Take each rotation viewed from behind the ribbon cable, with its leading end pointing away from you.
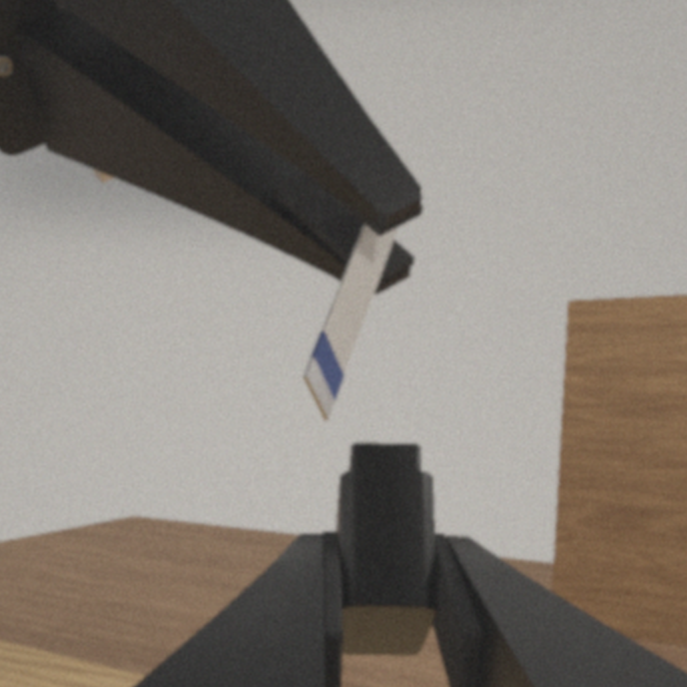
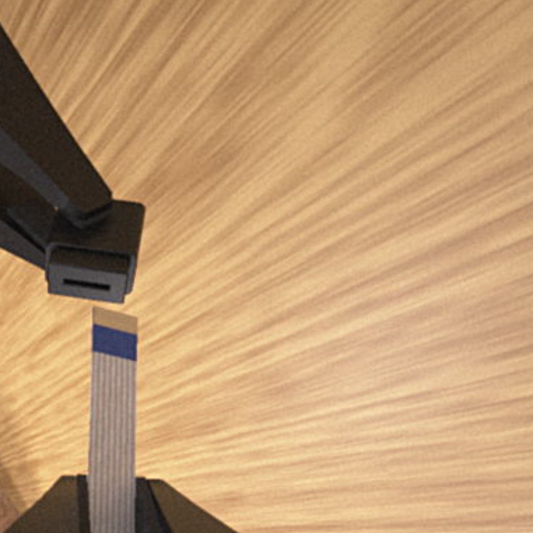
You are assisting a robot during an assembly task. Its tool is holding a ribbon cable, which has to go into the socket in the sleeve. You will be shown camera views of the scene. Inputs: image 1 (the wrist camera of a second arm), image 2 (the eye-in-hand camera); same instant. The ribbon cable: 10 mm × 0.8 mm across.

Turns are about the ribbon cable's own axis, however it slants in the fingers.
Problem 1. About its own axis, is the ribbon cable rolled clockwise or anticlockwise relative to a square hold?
Clockwise
